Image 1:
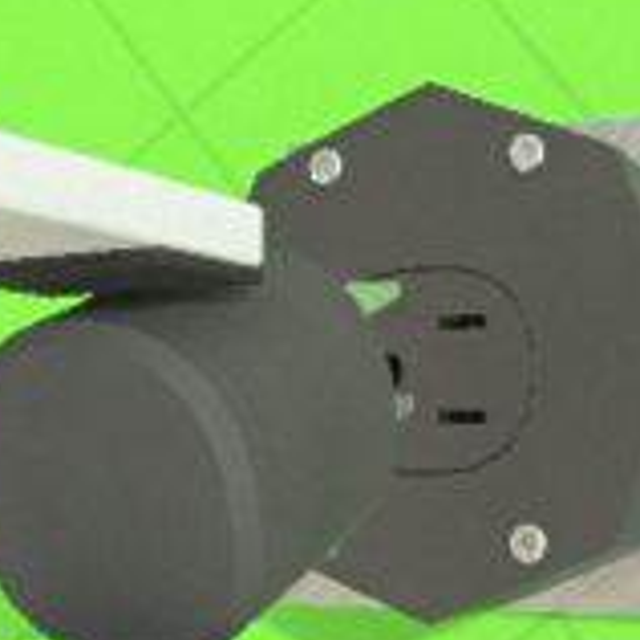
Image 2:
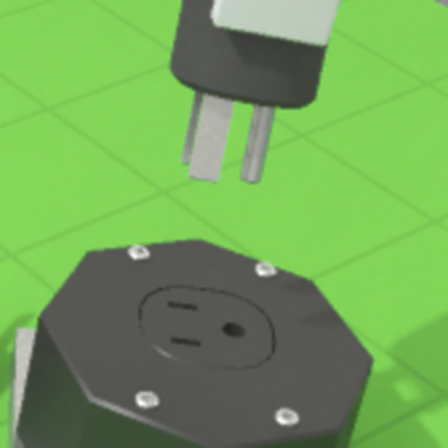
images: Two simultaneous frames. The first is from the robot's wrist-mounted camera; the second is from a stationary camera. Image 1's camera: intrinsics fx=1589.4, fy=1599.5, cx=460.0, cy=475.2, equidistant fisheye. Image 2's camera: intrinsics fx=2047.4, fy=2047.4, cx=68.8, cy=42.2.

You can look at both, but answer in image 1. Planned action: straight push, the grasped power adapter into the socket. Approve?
No. Tilt the grasped power adapter's back end 20° up in the image, pivoting on its tip. Move the grasped power adapter 0.9 mm down in the image and 4.5 mm away from the camera. Then push it straight in.
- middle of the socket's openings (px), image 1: [426, 370]
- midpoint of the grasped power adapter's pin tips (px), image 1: [339, 346]
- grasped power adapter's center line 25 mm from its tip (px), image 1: [232, 415]
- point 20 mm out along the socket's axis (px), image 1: [368, 360]
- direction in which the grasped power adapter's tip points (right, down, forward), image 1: [0.35, -0.33, 0.88]
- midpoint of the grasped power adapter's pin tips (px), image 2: [222, 176]
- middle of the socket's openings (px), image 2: [207, 326]
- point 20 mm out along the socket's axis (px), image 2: [225, 252]
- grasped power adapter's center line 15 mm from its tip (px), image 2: [236, 107]
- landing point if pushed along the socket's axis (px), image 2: [186, 324]
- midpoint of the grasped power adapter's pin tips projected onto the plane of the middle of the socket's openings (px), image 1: [458, 369]
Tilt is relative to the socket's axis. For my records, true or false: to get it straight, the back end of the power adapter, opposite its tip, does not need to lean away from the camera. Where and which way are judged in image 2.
True
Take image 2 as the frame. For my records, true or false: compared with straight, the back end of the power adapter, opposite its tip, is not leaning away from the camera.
False
